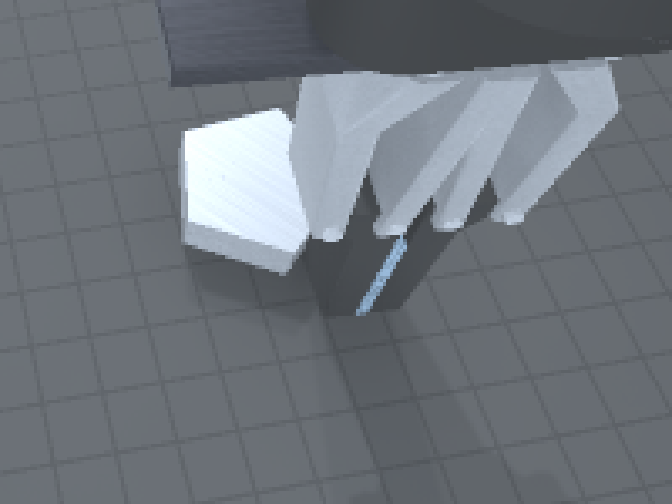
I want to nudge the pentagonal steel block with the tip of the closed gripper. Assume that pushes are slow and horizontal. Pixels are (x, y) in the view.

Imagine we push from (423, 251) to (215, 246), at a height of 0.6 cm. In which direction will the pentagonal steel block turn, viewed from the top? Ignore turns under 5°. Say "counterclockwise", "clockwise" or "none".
clockwise
